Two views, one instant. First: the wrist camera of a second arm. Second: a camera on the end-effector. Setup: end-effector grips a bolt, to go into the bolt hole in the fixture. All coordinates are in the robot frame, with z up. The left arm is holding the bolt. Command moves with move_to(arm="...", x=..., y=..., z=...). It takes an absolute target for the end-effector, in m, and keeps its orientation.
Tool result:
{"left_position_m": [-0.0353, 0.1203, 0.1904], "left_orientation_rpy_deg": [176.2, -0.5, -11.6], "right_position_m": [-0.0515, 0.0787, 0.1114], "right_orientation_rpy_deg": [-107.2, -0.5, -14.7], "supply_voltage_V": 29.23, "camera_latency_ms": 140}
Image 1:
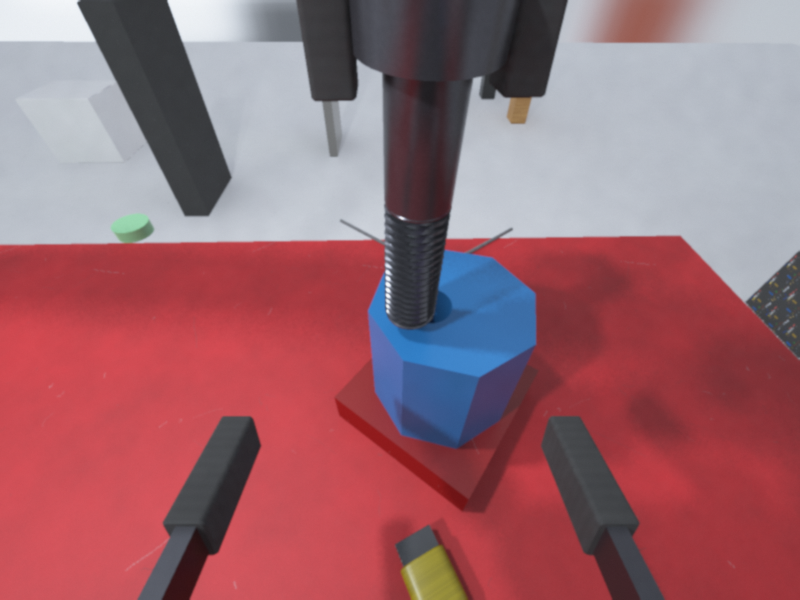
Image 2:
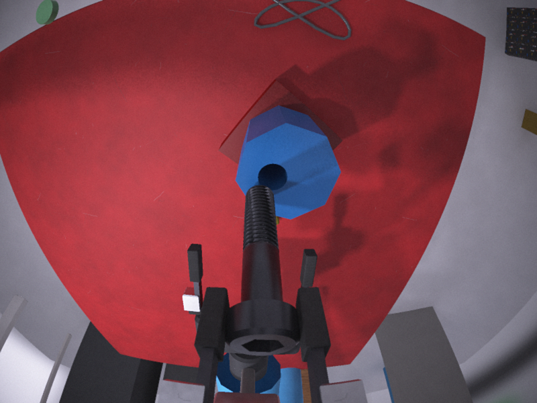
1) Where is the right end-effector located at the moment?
[-0.0515, 0.0787, 0.1114]
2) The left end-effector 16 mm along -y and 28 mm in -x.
move_to(arm="left", x=-0.0633, y=0.1043, z=0.1904)
